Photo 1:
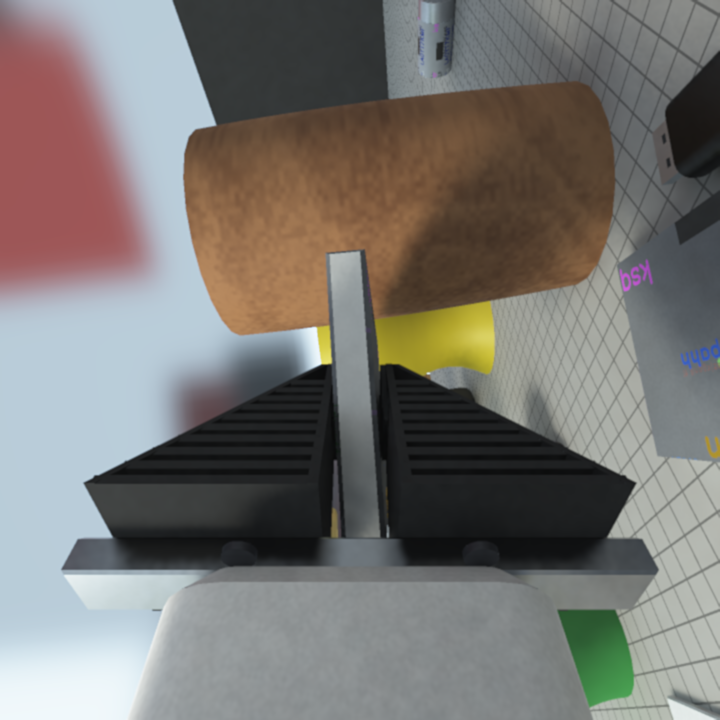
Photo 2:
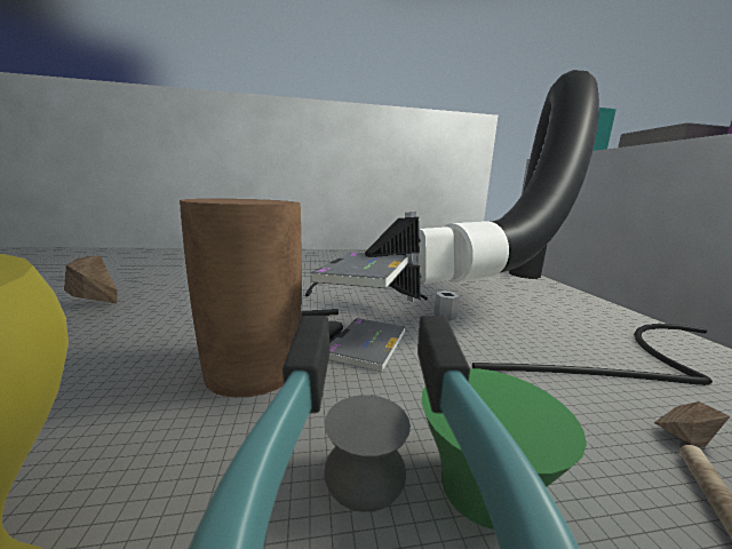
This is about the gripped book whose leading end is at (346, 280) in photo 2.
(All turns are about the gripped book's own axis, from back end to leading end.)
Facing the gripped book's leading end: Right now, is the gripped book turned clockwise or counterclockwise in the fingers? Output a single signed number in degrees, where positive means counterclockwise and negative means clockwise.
-4
